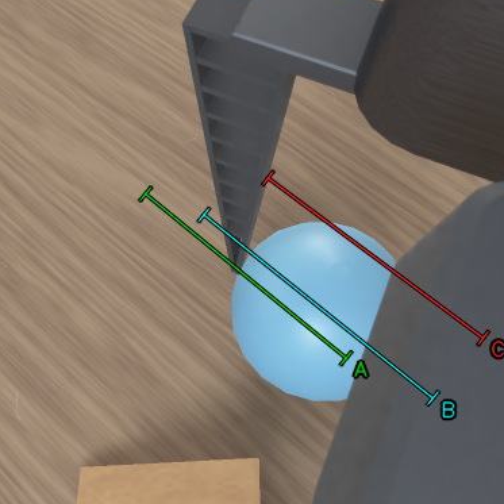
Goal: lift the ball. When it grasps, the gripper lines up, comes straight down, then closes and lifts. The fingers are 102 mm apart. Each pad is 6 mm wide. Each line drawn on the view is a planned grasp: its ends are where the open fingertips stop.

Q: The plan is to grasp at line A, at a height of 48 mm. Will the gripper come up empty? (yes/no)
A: yes
